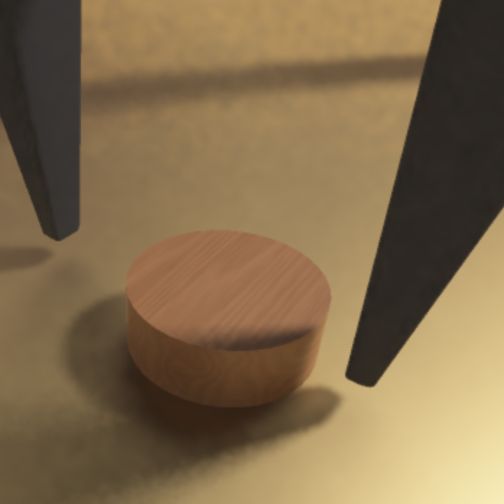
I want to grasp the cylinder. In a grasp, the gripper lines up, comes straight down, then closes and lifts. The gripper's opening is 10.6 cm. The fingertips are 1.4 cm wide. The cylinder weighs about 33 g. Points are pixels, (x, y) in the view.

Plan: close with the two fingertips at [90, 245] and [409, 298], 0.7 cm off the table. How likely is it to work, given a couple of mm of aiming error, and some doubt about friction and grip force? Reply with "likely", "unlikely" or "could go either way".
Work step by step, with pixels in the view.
Way in: clear.
The fingers overlap it by 1.4 cm from their tips.
They meet a corner or a slope.
That's too steep for friction to hold.
Answer: unlikely
